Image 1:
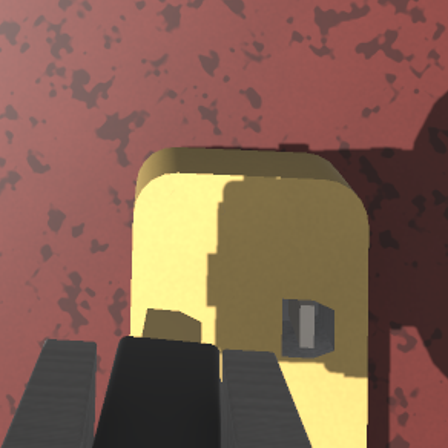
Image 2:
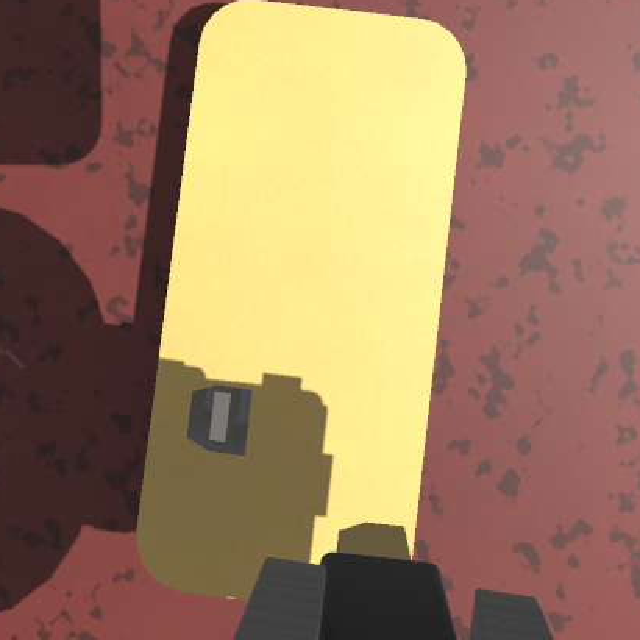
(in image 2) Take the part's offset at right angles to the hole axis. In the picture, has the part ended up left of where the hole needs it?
No
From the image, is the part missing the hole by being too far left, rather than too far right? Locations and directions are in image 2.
No
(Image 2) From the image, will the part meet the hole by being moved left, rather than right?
Yes
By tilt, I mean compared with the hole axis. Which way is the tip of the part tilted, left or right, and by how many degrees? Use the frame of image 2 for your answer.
Left, 4 degrees
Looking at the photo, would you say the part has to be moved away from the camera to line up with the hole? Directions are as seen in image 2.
No
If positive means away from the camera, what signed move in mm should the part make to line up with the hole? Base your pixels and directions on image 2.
-3.0 mm
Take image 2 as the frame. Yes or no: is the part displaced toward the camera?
No
